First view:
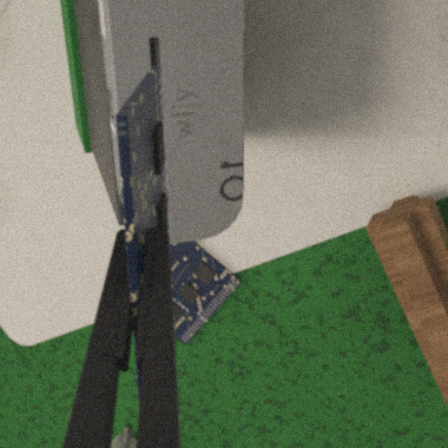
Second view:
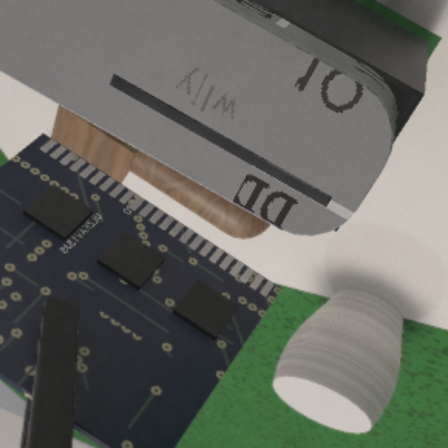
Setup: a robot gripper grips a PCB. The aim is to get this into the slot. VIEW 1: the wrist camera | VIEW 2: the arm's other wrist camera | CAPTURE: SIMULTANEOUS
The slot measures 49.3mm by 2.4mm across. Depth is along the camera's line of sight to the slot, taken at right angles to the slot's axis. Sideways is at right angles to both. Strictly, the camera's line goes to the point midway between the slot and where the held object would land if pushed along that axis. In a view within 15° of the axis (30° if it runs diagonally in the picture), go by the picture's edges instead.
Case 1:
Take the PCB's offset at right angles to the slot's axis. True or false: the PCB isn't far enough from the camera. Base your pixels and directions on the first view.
True
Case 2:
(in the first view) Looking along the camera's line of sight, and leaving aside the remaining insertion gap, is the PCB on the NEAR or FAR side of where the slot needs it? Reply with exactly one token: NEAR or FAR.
NEAR
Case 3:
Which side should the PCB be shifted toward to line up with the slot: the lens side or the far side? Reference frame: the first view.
the far side
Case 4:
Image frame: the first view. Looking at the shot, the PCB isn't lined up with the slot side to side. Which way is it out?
Left
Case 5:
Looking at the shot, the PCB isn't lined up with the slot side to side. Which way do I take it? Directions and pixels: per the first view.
Right
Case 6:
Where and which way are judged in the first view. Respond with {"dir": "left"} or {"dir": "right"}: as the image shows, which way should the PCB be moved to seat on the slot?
{"dir": "right"}
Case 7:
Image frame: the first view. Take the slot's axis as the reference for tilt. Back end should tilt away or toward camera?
away
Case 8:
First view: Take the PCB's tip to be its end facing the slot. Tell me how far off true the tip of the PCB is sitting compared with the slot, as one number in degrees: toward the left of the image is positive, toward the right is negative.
-13°
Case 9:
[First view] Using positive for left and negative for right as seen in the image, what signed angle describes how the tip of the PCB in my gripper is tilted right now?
-13°
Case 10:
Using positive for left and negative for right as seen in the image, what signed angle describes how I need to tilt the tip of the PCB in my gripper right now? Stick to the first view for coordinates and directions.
13°
